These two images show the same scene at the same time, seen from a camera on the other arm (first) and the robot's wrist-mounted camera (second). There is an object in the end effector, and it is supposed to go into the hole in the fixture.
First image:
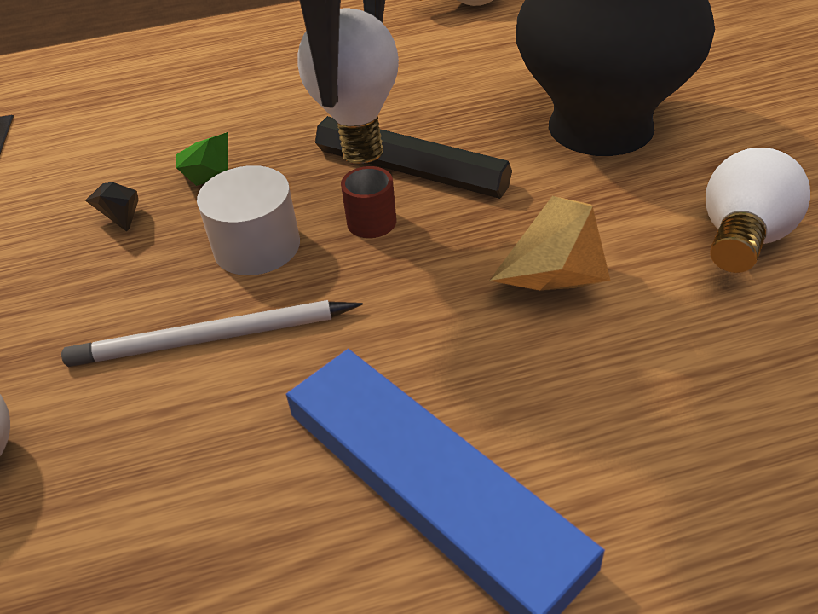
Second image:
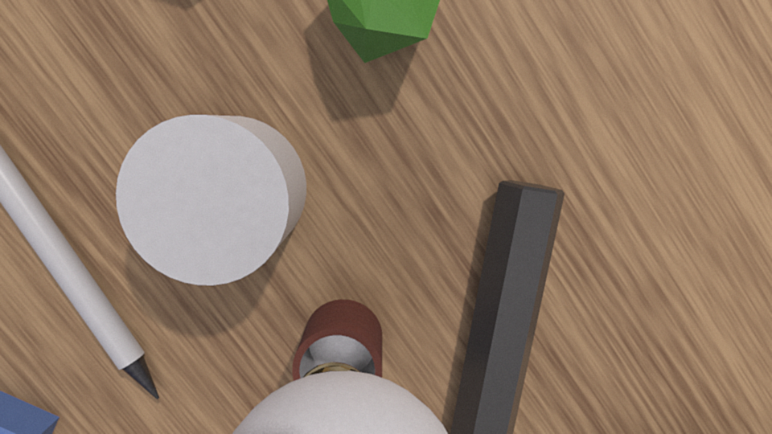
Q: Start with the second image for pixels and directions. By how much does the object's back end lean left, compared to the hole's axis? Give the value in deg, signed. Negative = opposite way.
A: -5
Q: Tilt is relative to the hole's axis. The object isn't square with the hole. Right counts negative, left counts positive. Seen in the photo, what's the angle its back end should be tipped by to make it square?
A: 5°
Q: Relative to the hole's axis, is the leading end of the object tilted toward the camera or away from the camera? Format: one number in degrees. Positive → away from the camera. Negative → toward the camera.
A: 6
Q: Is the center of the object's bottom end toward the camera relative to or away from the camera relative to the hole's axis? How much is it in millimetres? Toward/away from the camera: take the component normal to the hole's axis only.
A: toward, 0.2 mm
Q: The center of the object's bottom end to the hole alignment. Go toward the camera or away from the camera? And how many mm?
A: away, 0.2 mm
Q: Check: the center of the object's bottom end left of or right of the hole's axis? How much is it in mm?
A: right, 0.2 mm
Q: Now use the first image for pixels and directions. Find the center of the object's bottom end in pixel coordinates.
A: (363, 155)
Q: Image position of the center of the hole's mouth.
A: (366, 181)
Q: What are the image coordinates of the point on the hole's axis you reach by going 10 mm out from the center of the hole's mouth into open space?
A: (364, 161)
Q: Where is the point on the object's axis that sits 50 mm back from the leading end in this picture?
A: (343, 33)
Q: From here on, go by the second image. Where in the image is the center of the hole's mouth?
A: (337, 371)
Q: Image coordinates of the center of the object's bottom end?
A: (333, 397)
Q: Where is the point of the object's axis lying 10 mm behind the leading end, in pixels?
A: (334, 417)
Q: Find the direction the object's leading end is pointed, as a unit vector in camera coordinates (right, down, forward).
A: [-0.11, -0.08, 0.99]
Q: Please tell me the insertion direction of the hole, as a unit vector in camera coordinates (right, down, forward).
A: [0.00, -0.17, 0.99]
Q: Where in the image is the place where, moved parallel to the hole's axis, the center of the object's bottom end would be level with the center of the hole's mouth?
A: (338, 370)
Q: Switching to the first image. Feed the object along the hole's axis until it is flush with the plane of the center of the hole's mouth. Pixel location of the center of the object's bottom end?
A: (366, 181)
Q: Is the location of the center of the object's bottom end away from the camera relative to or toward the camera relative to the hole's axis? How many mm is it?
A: away, 0.3 mm
